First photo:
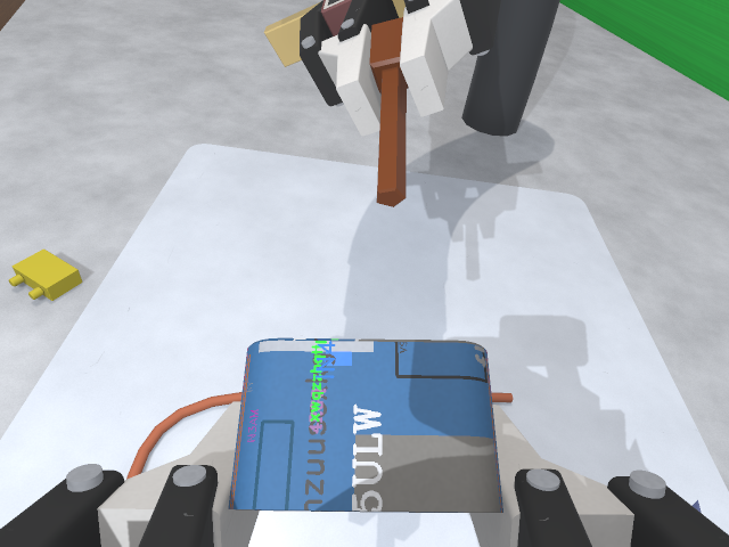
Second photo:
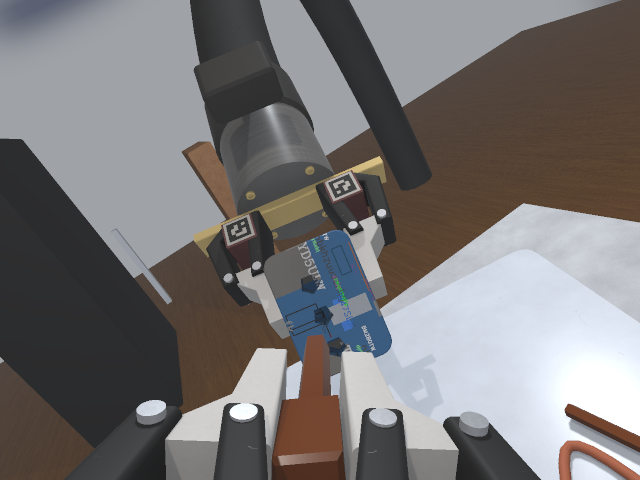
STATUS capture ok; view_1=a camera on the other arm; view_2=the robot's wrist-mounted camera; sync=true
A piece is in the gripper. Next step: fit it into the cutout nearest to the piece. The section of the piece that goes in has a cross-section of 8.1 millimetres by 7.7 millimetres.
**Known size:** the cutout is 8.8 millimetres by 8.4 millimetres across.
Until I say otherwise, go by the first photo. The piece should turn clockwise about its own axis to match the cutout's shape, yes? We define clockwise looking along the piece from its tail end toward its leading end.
No

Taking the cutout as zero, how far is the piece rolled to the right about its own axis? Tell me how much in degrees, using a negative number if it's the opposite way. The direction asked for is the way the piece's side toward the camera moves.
-17

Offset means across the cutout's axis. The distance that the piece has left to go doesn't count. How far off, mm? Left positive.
-2.3 mm

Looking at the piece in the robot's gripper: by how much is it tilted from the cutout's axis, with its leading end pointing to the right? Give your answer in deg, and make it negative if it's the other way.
-2

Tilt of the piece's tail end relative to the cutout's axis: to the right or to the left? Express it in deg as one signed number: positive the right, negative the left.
2

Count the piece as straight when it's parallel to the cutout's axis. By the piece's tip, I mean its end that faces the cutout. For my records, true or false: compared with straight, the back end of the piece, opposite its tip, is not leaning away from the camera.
False

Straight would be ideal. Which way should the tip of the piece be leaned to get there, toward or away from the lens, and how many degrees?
Away from the lens, 5°
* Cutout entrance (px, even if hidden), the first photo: [382, 386]
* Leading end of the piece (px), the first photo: [389, 198]
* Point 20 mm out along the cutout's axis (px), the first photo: [381, 301]
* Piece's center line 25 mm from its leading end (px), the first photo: [391, 131]
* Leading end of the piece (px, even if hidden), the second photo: [316, 345]
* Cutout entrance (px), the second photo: [323, 315]
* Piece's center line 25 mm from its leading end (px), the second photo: [314, 376]
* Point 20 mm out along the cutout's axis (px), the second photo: [323, 324]
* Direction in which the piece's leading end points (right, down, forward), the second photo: [0.01, -0.09, 1.00]
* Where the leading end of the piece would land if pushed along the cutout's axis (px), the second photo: [318, 317]
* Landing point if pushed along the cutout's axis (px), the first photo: [392, 386]
